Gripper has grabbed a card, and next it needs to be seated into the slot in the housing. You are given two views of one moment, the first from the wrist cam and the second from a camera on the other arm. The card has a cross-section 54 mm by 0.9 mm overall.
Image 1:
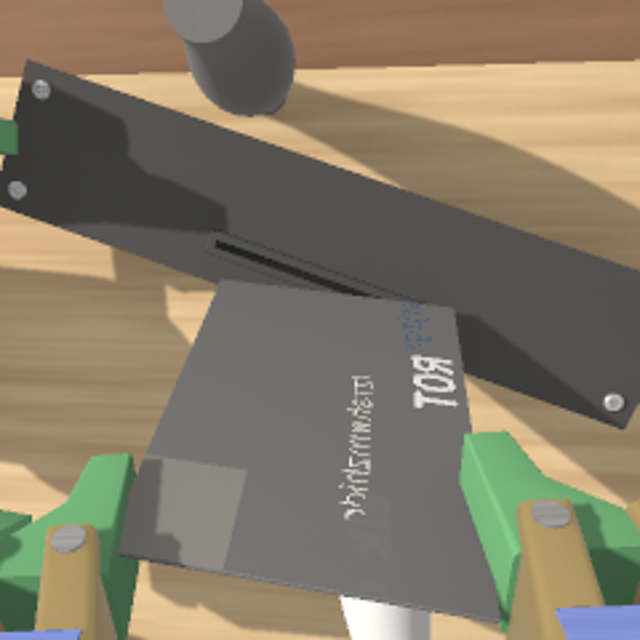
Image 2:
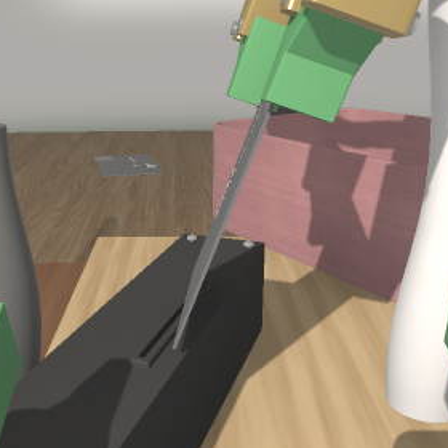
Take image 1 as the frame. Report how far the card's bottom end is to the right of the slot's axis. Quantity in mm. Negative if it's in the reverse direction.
2.4
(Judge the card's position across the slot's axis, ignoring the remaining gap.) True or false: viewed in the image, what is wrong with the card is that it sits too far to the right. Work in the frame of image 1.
True
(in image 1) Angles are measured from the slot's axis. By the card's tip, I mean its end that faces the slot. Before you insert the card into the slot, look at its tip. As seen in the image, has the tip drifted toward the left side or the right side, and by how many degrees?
The right side, 3 degrees
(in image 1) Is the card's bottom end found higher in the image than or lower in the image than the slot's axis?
lower
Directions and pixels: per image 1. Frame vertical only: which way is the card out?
Toward the bottom
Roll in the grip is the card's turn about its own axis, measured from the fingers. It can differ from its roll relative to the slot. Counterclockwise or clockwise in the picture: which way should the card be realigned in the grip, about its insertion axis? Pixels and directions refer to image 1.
counterclockwise
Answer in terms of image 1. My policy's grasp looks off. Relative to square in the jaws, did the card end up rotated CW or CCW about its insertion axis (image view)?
CW
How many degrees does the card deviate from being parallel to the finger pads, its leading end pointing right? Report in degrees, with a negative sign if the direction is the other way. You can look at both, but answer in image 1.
9
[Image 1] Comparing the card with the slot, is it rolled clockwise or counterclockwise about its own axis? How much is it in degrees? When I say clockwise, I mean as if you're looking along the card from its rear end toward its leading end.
counterclockwise, 13°
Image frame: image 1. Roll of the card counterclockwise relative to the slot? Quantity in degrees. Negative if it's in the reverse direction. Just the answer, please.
13
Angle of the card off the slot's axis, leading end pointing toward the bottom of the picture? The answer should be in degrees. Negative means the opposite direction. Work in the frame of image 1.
-20
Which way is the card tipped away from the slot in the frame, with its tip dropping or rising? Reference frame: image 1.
rising
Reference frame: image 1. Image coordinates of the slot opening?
[324, 282]
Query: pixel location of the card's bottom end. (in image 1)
[334, 294]
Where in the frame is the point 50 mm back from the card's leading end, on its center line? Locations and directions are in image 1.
[316, 425]
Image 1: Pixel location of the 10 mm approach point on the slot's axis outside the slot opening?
[324, 287]
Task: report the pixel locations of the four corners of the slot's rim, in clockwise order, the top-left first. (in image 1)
[218, 240], [436, 317], [432, 325], [216, 248]
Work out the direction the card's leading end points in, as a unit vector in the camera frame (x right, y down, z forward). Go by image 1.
[0.18, -0.55, 0.81]
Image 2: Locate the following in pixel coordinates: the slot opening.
[177, 314]
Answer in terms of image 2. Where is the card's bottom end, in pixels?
[185, 304]
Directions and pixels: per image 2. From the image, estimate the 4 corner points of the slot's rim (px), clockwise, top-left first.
[201, 280], [207, 281], [144, 357], [138, 355]
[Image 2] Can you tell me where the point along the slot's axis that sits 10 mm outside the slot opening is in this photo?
[176, 283]
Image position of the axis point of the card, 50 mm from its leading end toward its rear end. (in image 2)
[246, 152]
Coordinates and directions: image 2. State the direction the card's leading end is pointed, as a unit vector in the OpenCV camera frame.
[-0.32, 0.88, 0.35]
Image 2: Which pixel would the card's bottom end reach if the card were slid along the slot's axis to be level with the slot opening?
[185, 310]
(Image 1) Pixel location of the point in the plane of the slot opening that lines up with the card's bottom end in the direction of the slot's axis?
[334, 293]
